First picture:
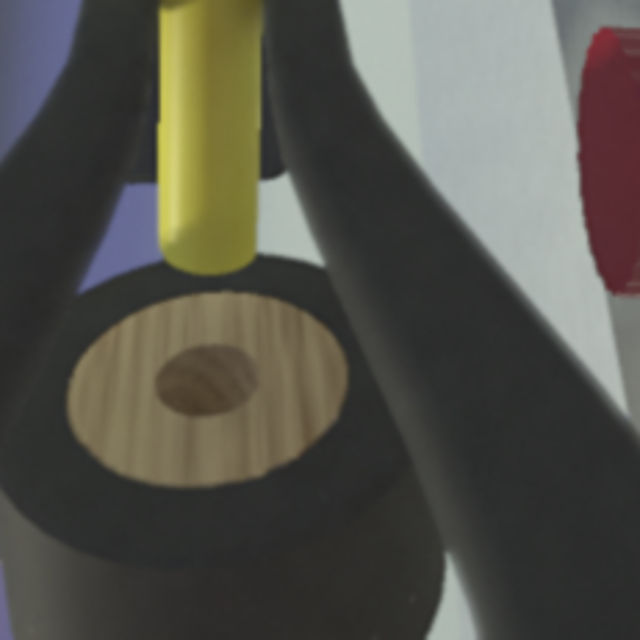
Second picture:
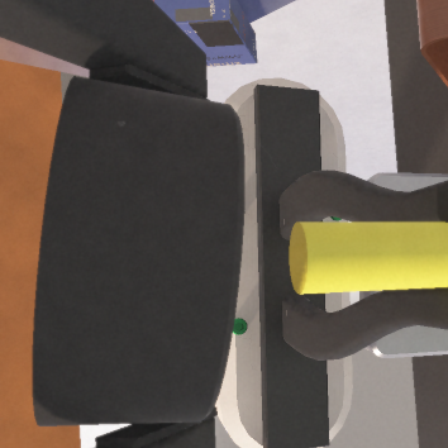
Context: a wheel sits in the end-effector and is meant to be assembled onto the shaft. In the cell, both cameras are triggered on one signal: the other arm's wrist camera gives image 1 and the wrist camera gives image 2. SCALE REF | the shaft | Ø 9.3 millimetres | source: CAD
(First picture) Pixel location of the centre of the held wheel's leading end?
(207, 379)
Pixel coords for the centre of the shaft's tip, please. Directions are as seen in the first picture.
(208, 244)
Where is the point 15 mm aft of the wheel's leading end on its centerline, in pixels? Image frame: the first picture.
(223, 525)
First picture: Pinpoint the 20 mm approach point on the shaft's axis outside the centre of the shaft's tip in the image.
(207, 434)
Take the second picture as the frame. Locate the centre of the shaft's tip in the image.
(297, 257)
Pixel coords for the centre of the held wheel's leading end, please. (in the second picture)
(216, 261)
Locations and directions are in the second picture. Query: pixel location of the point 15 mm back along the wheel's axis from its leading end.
(87, 251)
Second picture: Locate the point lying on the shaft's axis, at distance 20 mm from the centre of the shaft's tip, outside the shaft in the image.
(125, 261)
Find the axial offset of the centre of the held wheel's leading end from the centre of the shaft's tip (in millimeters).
9.2 mm
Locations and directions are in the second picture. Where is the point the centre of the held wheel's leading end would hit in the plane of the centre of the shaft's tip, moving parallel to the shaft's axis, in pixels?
(286, 259)
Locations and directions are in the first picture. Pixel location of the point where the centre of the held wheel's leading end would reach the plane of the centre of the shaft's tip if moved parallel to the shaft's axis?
(208, 286)
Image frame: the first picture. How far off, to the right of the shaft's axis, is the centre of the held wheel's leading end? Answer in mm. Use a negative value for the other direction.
0.0
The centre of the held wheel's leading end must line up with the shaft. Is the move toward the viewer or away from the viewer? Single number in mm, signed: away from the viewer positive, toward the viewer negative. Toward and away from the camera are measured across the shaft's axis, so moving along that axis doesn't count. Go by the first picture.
6.4
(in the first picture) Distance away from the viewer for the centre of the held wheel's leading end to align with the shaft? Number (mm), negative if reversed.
6.4
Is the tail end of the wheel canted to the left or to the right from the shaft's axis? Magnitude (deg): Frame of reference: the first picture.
Right, 6 deg
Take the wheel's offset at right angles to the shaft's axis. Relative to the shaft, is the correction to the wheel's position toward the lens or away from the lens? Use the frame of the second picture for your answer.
Toward the lens
